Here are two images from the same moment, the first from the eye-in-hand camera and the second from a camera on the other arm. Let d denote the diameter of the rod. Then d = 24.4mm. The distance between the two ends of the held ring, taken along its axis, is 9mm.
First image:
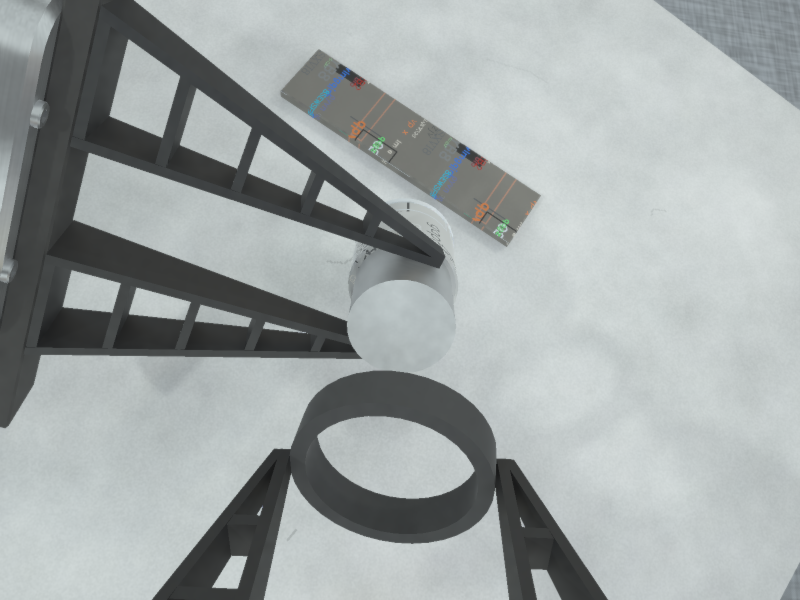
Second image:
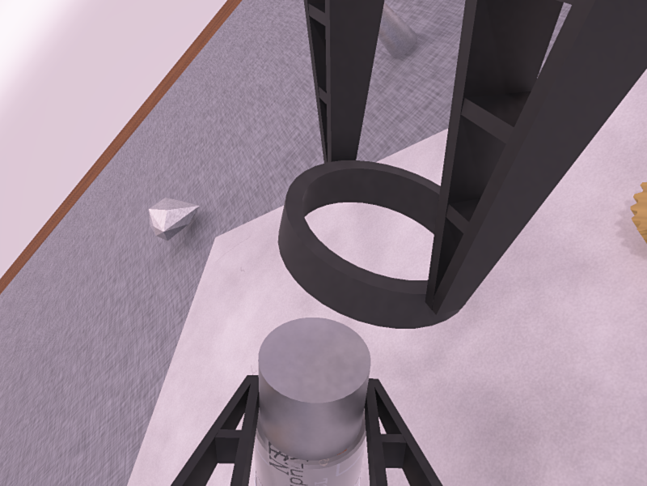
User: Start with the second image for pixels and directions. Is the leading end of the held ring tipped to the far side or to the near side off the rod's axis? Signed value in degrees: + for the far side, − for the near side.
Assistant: 3
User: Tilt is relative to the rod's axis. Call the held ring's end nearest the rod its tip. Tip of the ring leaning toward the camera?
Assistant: No
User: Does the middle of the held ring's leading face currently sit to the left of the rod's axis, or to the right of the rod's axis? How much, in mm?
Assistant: Right, 10 mm
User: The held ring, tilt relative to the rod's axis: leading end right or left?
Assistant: Left
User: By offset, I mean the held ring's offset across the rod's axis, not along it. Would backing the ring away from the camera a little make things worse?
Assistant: Yes
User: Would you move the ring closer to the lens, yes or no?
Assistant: Yes
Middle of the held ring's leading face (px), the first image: (397, 444)
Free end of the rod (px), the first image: (401, 328)
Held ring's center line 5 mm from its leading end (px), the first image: (393, 463)
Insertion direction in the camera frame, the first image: [0.02, -0.48, 0.88]
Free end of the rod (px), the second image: (314, 356)
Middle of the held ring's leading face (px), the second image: (375, 252)
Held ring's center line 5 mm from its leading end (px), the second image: (383, 233)
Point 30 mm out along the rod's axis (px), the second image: (321, 243)
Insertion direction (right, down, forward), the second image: [-0.05, 0.81, 0.58]
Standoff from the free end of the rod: 25 mm
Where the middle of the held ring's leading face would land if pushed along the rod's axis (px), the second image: (363, 342)
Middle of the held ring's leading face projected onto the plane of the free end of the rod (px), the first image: (400, 371)
